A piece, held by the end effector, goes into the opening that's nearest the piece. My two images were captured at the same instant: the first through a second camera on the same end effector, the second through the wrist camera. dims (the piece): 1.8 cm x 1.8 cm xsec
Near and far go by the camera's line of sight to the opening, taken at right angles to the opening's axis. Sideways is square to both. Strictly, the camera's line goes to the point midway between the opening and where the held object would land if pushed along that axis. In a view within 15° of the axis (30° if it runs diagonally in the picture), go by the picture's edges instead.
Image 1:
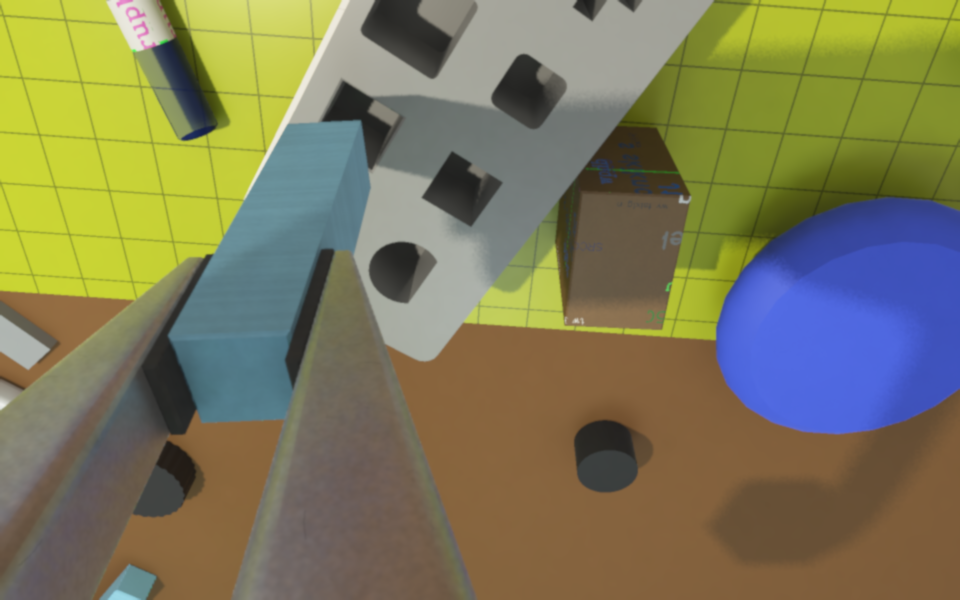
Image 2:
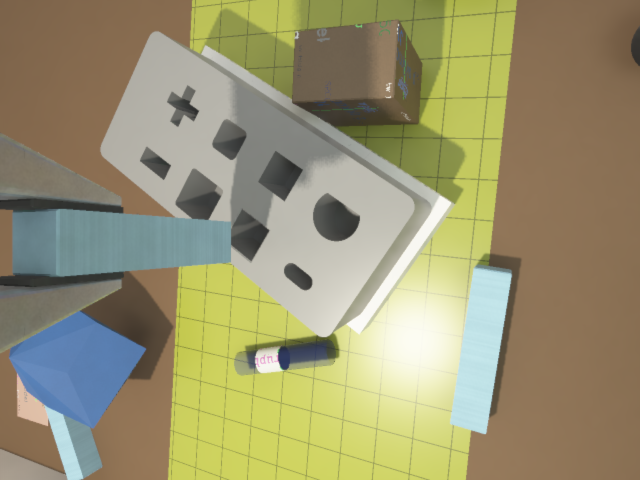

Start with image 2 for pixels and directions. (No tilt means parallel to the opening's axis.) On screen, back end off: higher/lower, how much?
Higher, 2.6°
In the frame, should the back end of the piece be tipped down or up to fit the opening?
down
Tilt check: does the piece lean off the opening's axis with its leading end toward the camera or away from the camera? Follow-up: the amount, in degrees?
2.1° away
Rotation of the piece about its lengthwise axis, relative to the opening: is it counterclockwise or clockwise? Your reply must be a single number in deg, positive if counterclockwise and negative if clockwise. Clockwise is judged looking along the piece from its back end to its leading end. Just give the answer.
35.1
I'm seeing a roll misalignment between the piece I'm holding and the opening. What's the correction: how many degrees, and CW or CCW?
35.1° CW
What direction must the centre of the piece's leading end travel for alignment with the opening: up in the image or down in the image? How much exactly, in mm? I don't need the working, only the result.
2.2 mm up
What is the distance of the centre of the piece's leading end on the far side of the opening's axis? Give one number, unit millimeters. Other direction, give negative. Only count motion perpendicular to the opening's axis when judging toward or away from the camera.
1.5
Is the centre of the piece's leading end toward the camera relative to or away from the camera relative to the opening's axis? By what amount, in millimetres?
1.5 mm away
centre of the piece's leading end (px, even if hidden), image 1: (330, 155)
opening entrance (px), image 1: (357, 127)
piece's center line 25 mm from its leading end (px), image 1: (312, 201)
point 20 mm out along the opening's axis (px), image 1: (343, 154)
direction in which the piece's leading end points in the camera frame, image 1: [-0.02, -0.58, 0.81]
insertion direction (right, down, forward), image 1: [0.03, -0.56, 0.83]
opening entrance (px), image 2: (246, 235)
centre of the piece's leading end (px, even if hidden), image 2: (214, 242)
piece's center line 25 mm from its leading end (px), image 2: (177, 242)
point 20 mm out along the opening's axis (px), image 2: (222, 236)
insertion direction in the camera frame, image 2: [0.39, -0.04, 0.92]
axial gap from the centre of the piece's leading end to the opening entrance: 24.1 mm
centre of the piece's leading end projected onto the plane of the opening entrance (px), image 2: (243, 239)
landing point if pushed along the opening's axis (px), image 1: (348, 122)
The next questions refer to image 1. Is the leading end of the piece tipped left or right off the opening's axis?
left
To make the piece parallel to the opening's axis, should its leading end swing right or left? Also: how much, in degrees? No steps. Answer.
3.3° right
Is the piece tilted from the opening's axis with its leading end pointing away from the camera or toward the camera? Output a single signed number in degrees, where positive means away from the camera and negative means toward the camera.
0.0
